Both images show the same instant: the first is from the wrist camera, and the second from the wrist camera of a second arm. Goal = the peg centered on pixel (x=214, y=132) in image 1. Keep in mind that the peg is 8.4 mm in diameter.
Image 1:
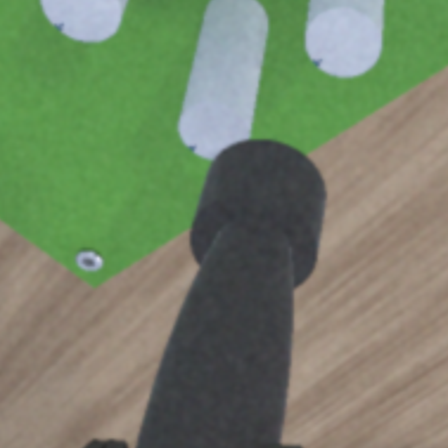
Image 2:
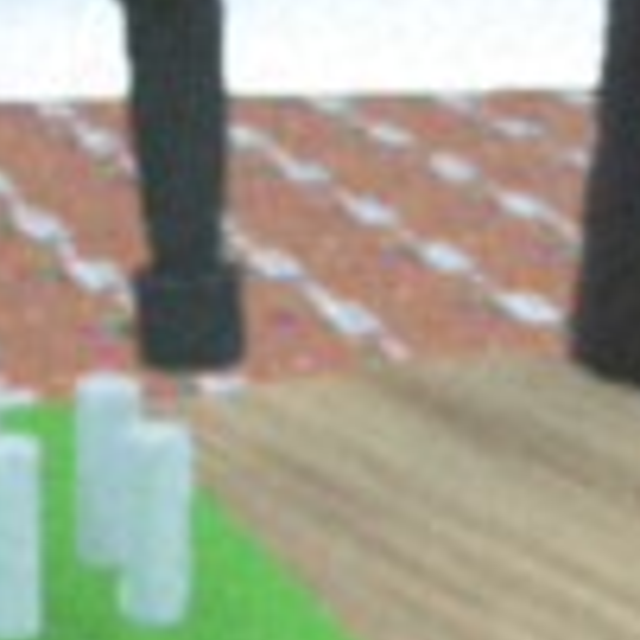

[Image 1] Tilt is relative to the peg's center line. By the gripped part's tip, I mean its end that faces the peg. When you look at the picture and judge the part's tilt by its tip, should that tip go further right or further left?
The tip should go further left.
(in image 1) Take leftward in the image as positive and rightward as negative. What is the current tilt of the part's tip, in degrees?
-3°
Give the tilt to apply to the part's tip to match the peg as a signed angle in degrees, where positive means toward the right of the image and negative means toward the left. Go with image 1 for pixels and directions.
-3°
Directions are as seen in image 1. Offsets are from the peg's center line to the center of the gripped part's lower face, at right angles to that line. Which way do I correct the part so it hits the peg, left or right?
left
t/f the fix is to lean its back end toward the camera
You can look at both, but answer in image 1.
false
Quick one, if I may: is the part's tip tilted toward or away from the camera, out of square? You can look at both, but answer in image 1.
Away
